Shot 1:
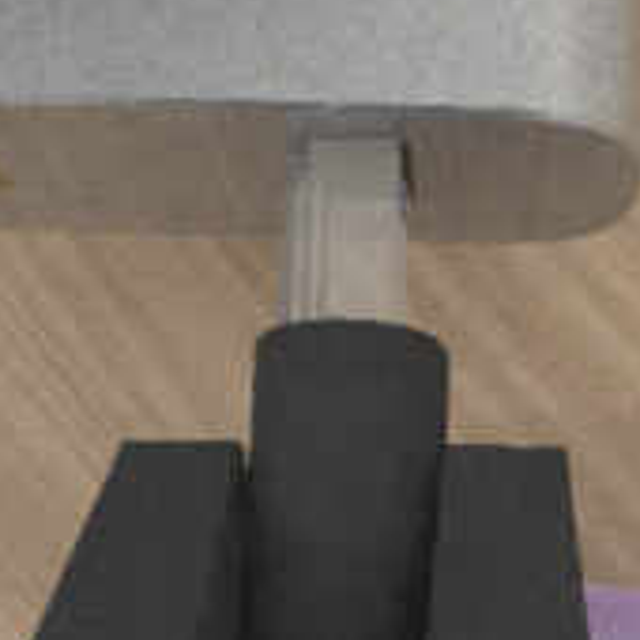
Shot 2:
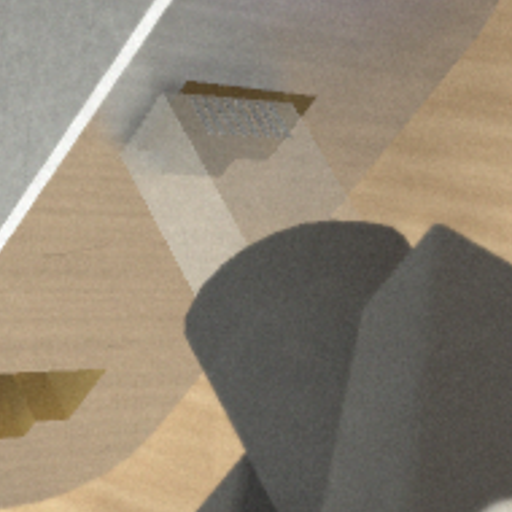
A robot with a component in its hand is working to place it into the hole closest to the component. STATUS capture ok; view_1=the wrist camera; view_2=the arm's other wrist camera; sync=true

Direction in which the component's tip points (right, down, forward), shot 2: [-0.50, -0.79, 0.36]
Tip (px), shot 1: (361,164)
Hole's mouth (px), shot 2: (229,122)
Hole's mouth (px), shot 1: (368,172)
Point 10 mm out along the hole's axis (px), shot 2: (288,225)
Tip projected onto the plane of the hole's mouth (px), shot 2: (205,124)
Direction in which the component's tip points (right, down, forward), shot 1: [0.01, -0.98, 0.19]
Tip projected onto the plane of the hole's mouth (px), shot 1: (361,162)
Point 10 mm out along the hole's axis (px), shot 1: (363,291)
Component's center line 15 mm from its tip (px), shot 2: (295,284)
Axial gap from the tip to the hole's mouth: 0.2 mm
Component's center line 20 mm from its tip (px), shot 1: (351,410)
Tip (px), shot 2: (206,126)
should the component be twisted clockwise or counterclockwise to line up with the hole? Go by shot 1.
clockwise
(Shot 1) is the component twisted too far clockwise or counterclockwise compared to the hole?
counterclockwise
